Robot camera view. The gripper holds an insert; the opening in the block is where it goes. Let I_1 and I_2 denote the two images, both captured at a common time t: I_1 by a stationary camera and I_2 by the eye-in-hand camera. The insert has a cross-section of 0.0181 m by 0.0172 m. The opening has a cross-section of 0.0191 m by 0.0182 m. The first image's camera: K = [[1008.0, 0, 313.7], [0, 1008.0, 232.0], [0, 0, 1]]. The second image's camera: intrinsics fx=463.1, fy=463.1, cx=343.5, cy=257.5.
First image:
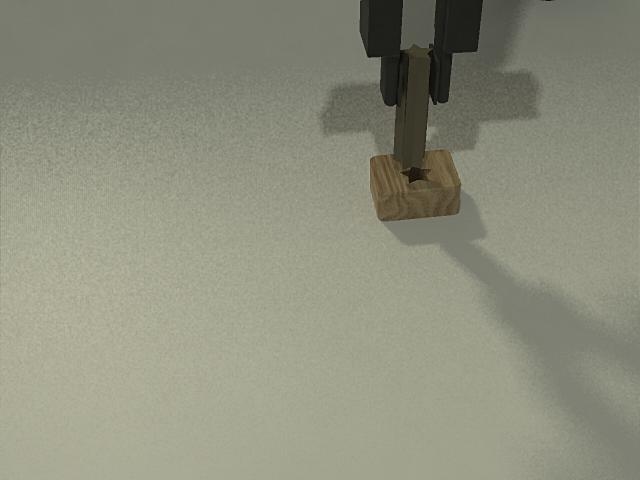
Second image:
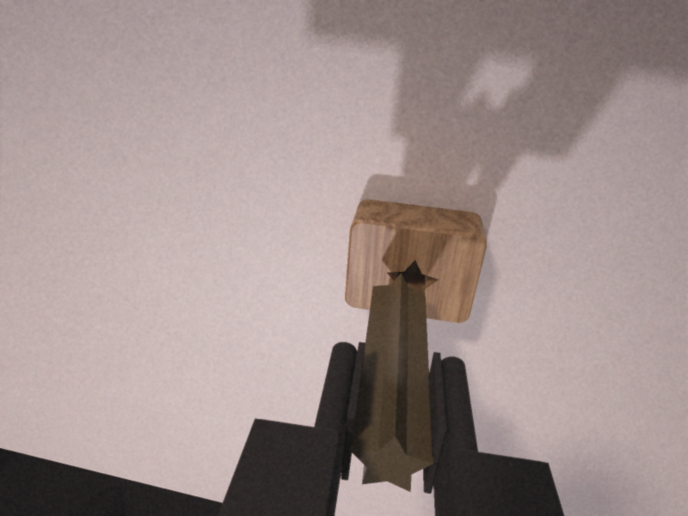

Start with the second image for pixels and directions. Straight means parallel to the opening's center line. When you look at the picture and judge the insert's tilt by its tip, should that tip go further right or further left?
The tip should go further right.
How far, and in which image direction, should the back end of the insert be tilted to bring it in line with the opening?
2° to the left
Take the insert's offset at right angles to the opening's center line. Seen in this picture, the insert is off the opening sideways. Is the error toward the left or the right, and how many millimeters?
Toward the left, 4.3 mm
